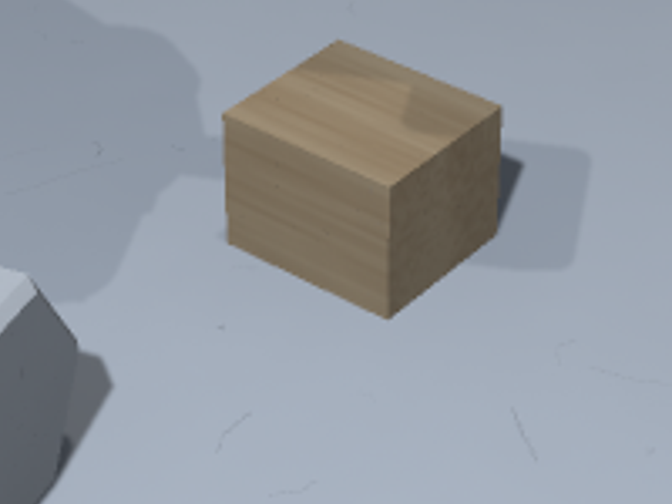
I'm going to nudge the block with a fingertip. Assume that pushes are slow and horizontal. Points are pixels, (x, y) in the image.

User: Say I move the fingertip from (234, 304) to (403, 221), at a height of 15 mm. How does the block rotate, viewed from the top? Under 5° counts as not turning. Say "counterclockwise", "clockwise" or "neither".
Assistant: counterclockwise
